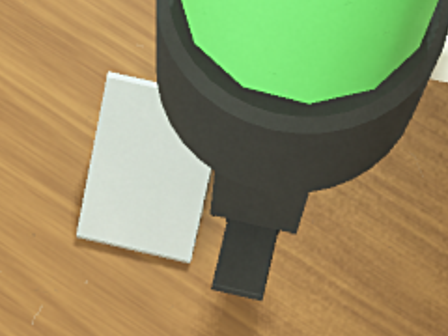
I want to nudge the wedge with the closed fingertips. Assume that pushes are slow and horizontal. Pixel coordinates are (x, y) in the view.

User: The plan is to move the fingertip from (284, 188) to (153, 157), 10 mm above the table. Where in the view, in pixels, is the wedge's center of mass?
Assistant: (154, 155)

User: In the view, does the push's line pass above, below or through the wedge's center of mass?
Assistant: Through it

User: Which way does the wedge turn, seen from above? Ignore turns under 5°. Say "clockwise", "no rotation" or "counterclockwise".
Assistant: no rotation
